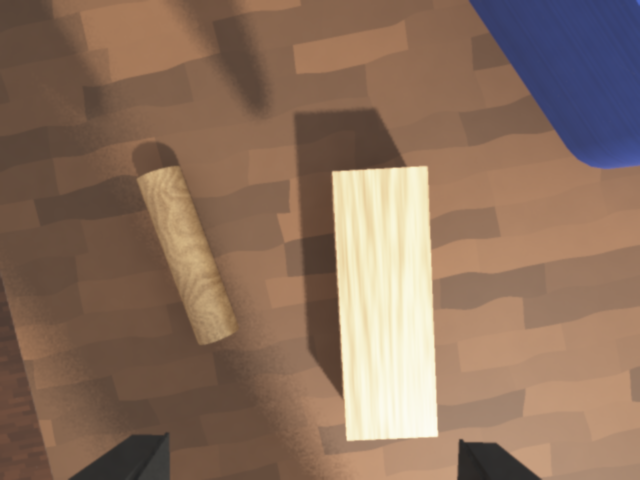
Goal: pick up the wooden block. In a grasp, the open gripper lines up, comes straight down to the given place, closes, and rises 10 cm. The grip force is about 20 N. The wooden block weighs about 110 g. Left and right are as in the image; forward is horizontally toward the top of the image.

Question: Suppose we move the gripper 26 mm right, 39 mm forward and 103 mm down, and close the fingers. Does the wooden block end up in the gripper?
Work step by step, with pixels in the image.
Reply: Open fingertips: (304, 242) and (452, 245)
Their height above the table: 34 mm
Way in: clear.
The fingers overlap it by 6 mm from their tips.
Width at the pads: 40 mm
Once gripped, the pads press on it about 5° from head-on.
Weight: about 110 g
Center of mass: (380, 297), 26 mm horizontally from the middle of where it's gripped
The pads can hold that.
Answer: Yes
